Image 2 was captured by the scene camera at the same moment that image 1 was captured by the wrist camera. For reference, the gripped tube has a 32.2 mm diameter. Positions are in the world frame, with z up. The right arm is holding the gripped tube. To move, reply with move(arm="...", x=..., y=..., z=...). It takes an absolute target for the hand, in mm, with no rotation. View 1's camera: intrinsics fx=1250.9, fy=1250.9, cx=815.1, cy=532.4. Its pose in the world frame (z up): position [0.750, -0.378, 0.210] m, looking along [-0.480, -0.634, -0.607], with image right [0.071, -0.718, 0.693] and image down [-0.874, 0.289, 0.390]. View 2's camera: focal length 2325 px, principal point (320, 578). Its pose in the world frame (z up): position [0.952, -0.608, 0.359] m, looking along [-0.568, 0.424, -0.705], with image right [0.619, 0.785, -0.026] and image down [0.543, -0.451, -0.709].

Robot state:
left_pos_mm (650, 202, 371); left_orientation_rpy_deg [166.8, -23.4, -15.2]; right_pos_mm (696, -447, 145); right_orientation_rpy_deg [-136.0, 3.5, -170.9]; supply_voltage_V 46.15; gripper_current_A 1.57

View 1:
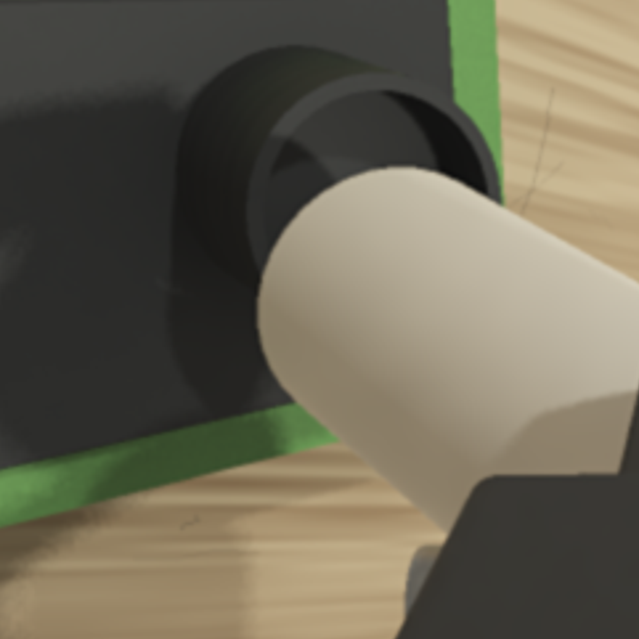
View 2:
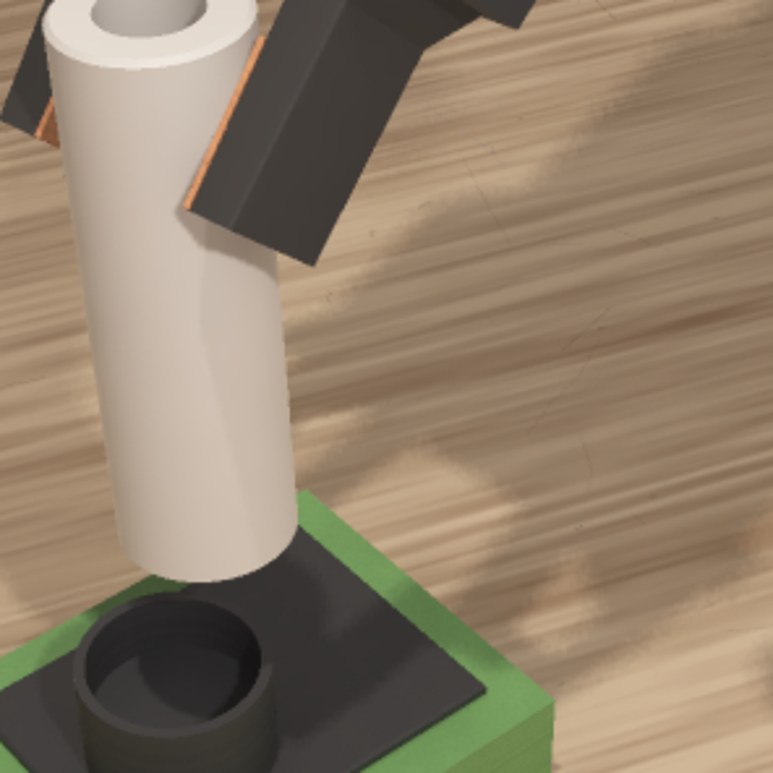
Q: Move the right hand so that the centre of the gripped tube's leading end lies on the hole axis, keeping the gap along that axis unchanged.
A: move(arm="right", x=699, y=-459, z=145)
